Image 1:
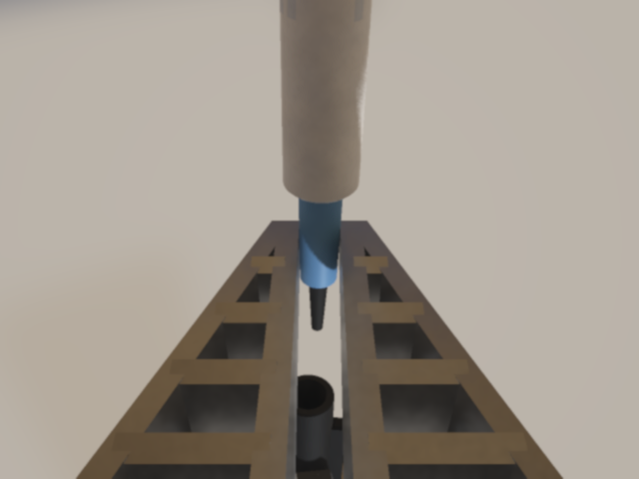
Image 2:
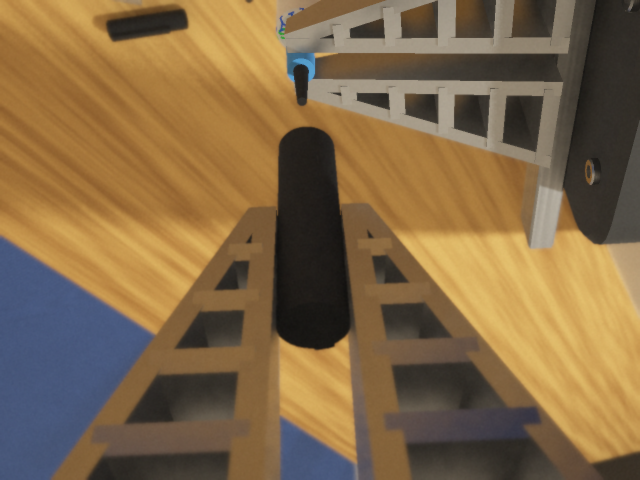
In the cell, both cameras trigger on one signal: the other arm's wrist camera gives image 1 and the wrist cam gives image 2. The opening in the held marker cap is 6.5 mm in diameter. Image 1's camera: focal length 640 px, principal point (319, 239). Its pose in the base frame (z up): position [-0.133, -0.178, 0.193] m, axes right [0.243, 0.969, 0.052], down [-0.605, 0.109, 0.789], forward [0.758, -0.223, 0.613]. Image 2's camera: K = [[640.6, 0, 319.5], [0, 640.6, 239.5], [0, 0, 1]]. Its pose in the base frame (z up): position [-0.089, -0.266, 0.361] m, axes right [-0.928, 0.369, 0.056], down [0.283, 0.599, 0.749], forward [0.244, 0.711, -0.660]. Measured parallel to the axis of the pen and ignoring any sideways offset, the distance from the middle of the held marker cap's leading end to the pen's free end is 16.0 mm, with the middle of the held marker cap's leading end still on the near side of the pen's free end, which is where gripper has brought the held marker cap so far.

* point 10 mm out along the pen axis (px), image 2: (303, 134)
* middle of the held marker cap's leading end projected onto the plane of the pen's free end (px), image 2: (304, 95)
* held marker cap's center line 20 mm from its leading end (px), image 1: (307, 460)
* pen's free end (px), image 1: (317, 326)
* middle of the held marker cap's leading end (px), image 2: (306, 148)
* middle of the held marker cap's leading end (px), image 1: (308, 394)
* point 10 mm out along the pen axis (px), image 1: (316, 368)
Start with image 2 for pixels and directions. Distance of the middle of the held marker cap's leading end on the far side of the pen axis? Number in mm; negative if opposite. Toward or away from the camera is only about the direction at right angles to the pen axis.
-1
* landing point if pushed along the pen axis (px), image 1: (309, 329)
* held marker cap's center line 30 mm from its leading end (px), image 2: (311, 288)
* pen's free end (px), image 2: (302, 101)
